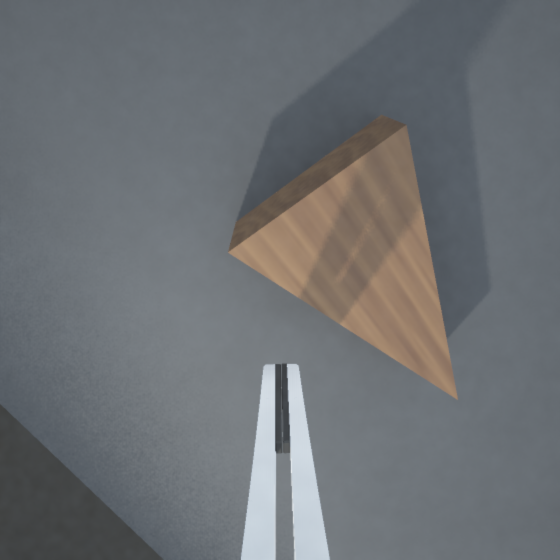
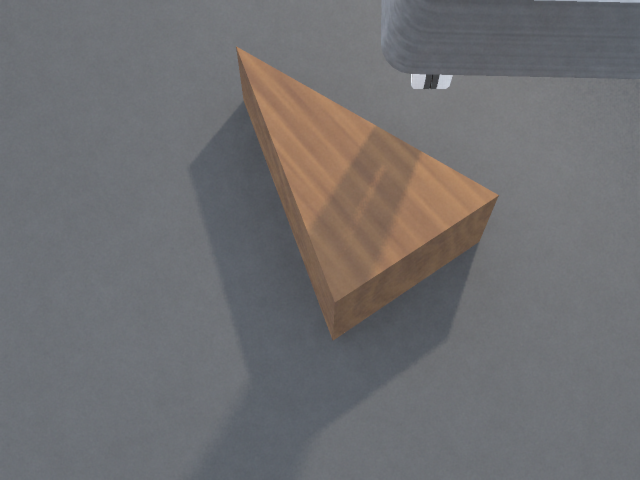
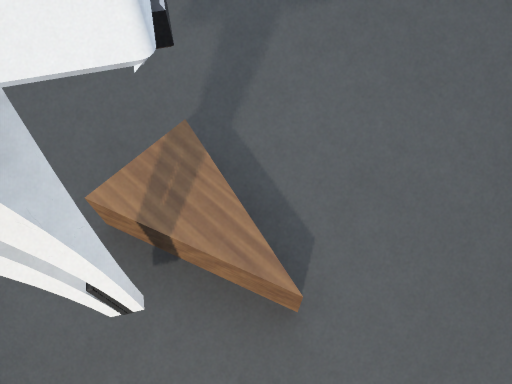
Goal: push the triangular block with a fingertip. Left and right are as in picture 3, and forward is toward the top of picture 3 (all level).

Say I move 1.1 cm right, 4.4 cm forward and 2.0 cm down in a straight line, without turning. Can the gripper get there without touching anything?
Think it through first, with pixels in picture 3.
Path of the gripper's tip: (128, 307) to (175, 230)
Height above the table: 2.2 cm to 0.2 cm
After 3.0 cm, a finger hits the triangular block at (165, 233).
Answer: No
